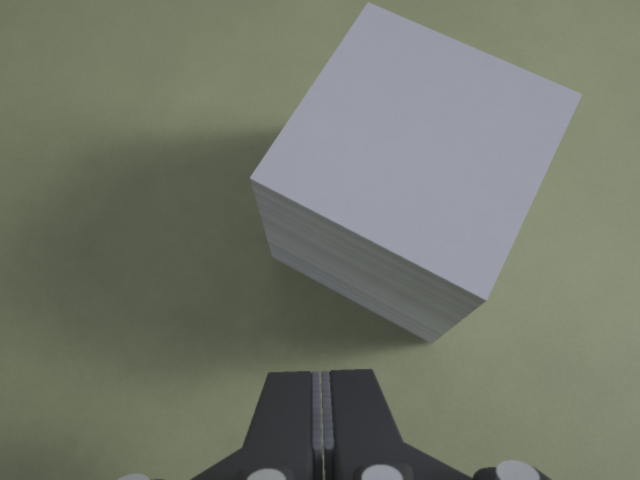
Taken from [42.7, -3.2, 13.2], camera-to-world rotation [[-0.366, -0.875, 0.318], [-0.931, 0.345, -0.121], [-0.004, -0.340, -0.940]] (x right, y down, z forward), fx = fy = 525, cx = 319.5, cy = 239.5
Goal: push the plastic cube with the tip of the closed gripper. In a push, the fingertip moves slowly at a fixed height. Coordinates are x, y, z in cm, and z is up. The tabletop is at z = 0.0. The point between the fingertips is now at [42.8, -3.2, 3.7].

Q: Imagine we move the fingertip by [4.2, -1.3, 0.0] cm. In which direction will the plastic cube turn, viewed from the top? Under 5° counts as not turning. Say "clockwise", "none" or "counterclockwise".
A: clockwise

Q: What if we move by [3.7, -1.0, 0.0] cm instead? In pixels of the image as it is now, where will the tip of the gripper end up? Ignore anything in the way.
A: [298, 218]
